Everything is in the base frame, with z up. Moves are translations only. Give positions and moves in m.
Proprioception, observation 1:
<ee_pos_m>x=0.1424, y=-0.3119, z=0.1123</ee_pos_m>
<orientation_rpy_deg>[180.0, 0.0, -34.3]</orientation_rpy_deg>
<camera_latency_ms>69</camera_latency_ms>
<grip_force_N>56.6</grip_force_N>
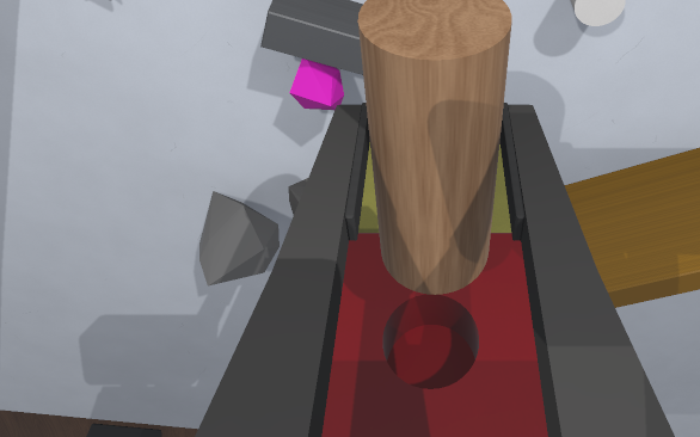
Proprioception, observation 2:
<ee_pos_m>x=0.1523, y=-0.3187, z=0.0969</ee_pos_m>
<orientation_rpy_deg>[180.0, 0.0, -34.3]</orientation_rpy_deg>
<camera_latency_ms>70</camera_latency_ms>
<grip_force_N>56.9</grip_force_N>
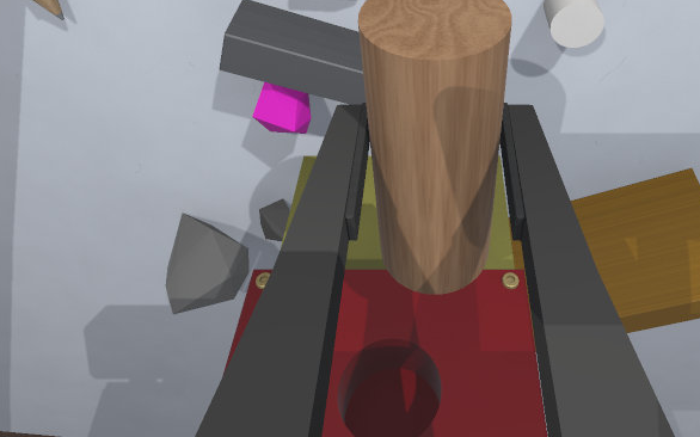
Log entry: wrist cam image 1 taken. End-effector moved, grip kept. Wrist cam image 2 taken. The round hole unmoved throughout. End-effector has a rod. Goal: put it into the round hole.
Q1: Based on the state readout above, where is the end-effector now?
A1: x=0.1523, y=-0.3187, z=0.0969
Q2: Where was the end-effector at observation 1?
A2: x=0.1424, y=-0.3119, z=0.1123
